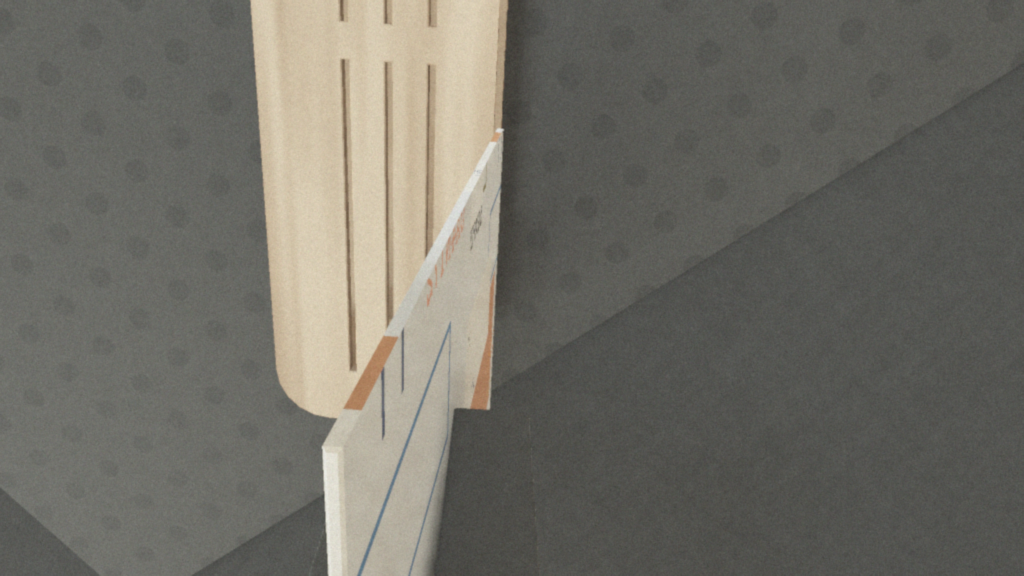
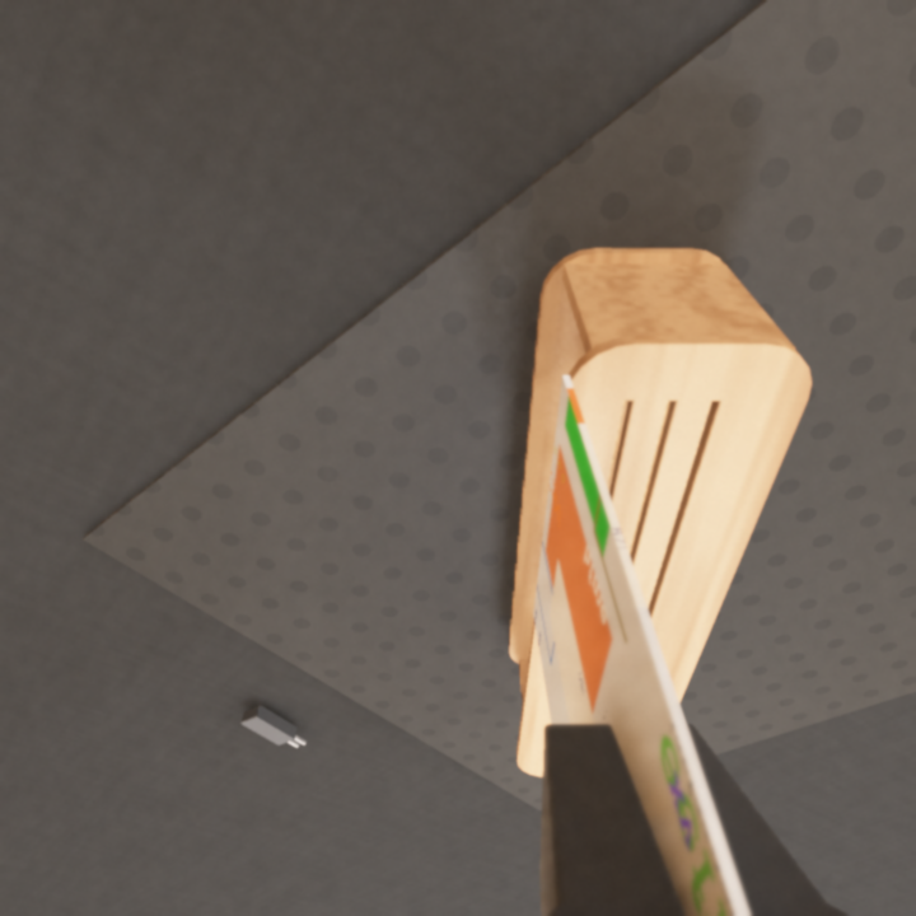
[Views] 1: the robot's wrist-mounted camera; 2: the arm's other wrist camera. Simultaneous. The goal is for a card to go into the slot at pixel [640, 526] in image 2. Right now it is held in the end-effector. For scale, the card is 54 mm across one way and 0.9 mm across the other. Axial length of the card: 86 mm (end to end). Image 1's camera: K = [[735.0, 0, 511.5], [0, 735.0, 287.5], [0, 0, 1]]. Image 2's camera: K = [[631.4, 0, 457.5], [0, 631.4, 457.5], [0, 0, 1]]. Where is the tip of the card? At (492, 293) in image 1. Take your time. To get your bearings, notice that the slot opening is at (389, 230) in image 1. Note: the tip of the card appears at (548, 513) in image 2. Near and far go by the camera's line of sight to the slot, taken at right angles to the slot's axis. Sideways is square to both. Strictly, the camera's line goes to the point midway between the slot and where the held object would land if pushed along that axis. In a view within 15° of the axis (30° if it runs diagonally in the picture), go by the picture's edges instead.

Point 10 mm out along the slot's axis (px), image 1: (377, 249)
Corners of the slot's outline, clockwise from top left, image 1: (384, 69), (392, 69), (393, 368), (386, 368)
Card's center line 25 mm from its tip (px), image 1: (475, 362)
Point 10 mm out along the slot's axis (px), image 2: (653, 568)
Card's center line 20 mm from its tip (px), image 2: (569, 611)
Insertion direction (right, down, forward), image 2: [0.00, -0.63, 0.78]
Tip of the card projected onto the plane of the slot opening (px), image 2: (544, 492)
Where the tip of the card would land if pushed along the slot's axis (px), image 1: (494, 282)

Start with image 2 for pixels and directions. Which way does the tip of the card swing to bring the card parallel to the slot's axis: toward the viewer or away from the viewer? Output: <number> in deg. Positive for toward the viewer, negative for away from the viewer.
-1

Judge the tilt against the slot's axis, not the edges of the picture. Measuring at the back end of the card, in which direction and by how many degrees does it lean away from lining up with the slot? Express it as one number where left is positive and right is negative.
-2°

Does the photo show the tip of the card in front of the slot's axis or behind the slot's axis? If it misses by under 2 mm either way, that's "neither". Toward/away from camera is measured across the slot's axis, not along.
In front

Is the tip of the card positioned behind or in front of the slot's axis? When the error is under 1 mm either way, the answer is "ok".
In front
